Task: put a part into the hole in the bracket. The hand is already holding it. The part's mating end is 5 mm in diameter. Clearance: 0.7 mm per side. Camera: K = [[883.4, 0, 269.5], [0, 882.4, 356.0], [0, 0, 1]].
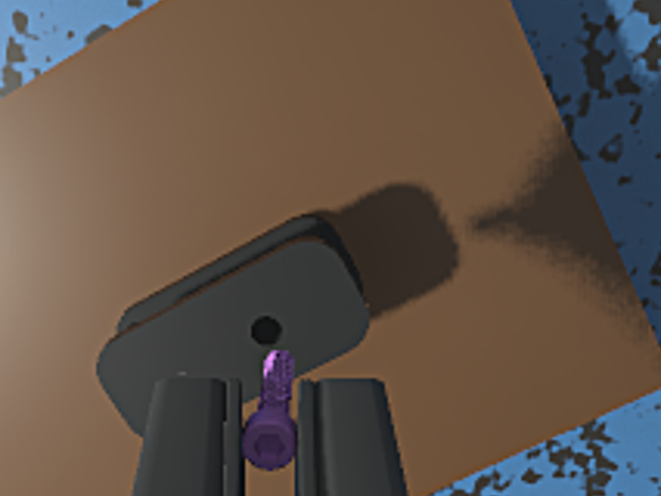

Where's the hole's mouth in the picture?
(266, 331)
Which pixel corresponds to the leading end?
(280, 362)
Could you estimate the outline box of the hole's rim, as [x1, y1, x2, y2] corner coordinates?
[250, 316, 282, 346]
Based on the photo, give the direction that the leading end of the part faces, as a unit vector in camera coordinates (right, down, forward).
[0.06, -0.33, 0.94]
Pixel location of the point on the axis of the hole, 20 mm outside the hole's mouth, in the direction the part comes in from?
(262, 369)
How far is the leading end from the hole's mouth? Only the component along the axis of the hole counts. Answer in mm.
23.6 mm
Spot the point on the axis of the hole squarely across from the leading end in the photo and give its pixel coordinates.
(261, 377)
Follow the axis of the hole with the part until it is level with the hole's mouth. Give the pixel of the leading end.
(282, 318)
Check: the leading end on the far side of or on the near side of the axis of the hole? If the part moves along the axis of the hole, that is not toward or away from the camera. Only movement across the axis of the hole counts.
Near side
